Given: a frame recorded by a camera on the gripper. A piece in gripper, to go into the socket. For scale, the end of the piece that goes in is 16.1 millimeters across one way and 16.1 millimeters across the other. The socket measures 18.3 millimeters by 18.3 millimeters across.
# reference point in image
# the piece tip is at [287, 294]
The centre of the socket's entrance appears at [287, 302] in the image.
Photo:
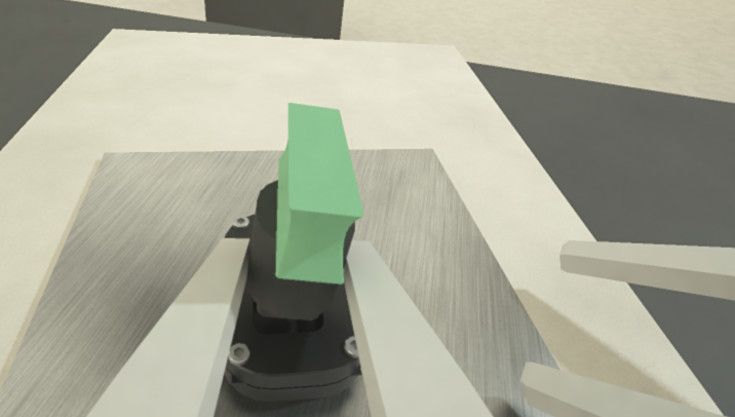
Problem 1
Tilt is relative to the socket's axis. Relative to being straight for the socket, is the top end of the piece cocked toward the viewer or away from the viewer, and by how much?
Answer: Away from the viewer, 4.8°

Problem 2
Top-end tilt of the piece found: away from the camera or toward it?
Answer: The top end is tilted 4.8° away from the camera.

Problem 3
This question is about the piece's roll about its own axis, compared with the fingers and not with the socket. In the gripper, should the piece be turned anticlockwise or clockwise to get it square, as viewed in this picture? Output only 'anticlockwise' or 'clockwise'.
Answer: clockwise

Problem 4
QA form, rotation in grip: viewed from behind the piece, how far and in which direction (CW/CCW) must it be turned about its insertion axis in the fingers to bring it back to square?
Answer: 1.9° CW

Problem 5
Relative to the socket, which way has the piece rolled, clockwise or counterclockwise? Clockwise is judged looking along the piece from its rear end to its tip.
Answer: clockwise

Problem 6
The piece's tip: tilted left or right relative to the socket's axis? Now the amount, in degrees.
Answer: left, 6.3 deg

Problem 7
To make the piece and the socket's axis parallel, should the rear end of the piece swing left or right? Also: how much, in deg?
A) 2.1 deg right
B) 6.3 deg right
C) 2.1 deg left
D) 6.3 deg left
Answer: D

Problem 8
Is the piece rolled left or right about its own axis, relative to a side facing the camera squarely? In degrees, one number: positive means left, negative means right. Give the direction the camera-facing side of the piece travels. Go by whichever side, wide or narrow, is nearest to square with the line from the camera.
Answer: -9.8

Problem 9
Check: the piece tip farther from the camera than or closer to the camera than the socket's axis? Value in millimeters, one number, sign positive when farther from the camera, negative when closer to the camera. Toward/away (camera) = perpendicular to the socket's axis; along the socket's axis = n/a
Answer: 0.0

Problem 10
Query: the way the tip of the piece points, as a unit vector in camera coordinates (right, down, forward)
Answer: [-0.17, 0.83, 0.53]

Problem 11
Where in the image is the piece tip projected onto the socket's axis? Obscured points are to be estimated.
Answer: [287, 294]

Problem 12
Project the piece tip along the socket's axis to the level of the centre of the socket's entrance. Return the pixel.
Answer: [287, 302]

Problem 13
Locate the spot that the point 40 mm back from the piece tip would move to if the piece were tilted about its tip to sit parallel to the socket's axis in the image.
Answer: [294, 175]

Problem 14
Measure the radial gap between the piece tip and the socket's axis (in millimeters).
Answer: 0.0 mm

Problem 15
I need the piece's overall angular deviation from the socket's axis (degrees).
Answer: 7.9 deg
